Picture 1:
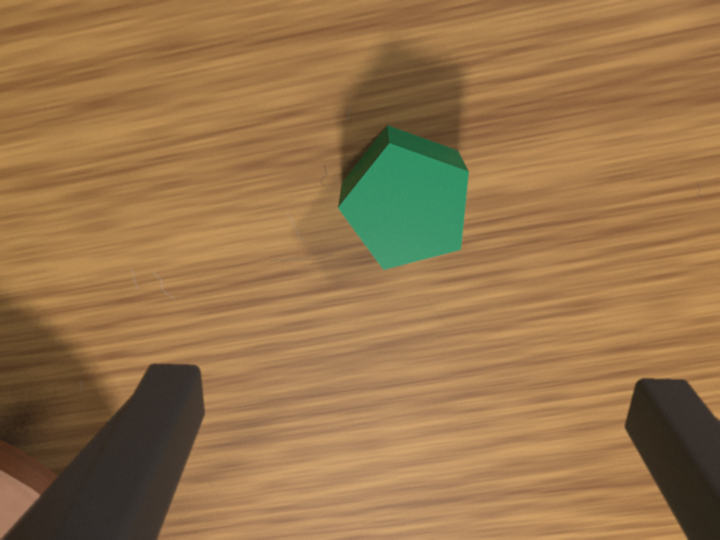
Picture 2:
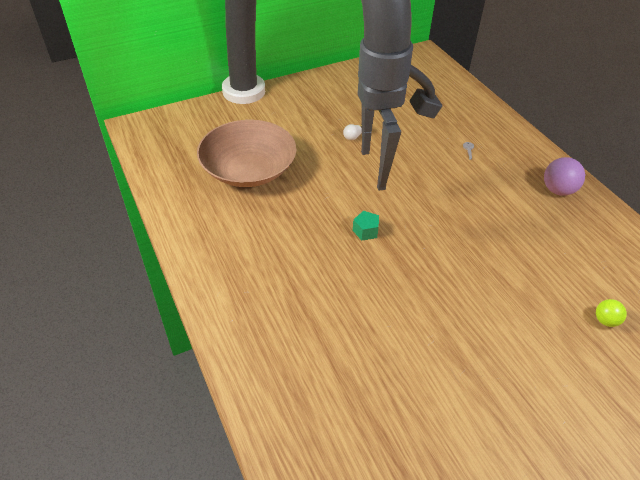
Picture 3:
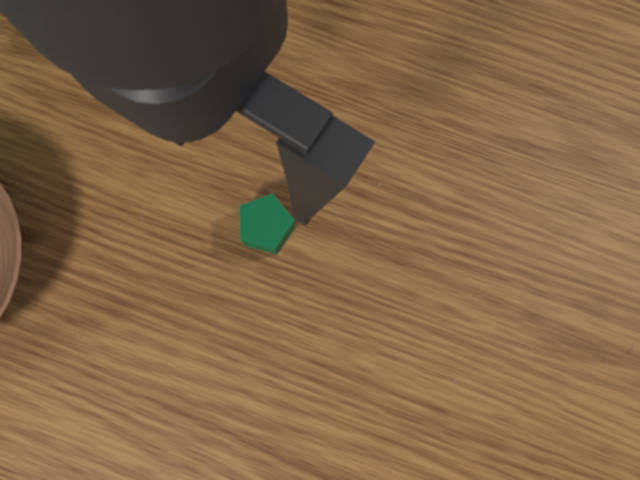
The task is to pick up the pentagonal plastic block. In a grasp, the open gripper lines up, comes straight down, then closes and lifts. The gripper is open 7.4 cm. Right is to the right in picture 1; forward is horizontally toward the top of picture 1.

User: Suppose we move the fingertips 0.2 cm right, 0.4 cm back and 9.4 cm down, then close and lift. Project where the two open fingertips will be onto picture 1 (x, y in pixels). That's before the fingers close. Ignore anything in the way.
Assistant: (284, 222) and (520, 229)

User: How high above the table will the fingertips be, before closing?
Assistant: 3.6 cm

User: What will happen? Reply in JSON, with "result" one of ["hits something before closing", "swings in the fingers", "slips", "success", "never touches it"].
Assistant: {"result": "never touches it"}

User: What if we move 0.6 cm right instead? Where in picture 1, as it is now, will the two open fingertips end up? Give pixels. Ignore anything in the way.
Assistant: (240, 391) and (666, 404)

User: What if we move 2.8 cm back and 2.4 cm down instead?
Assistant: (242, 427) and (566, 437)
